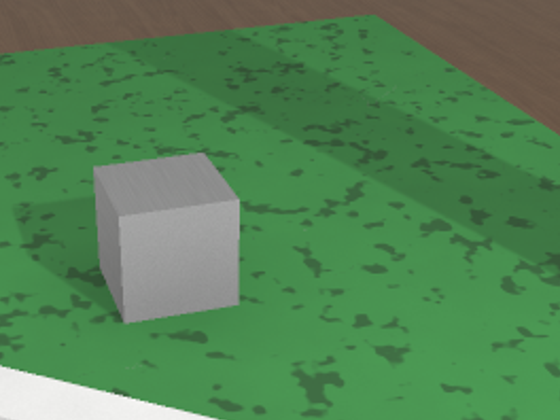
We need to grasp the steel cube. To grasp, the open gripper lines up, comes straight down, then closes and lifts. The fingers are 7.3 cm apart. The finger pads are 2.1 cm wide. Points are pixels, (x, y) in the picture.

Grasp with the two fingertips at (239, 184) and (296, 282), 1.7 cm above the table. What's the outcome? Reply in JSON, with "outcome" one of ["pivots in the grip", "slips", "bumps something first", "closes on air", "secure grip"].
{"outcome": "closes on air"}
